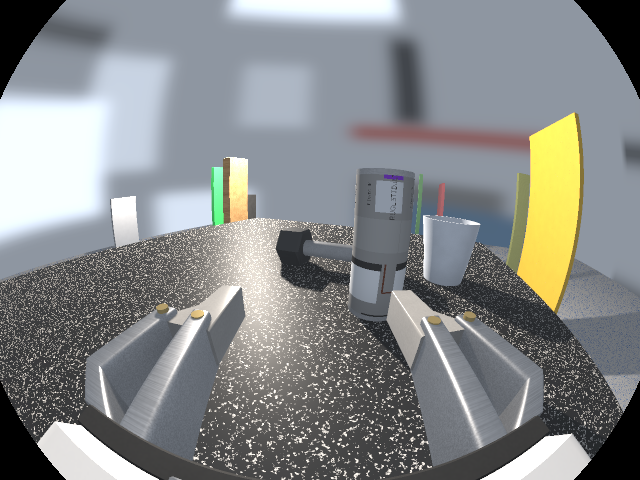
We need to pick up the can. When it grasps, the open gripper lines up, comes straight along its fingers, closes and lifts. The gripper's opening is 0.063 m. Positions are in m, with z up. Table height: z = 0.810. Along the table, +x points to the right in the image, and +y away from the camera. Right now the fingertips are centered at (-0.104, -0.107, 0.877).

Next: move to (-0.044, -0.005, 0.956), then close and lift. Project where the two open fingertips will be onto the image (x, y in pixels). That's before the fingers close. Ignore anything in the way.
(354, 153) and (423, 161)

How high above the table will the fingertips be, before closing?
0.146 m

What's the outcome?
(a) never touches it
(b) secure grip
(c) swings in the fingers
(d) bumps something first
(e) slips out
a

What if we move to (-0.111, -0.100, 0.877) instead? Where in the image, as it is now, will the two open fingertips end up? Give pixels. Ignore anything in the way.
(233, 293) and (368, 299)

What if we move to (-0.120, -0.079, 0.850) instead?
(237, 316) and (341, 322)

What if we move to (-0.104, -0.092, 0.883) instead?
(252, 277) and (381, 280)

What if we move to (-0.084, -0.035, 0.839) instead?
(302, 300) and (380, 301)

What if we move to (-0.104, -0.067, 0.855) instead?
(266, 302) and (365, 304)

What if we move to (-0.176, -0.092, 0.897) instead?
(141, 243) and (232, 248)

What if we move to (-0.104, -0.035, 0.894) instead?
(274, 232) and (362, 234)

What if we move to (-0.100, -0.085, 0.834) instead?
(268, 344) and (372, 346)
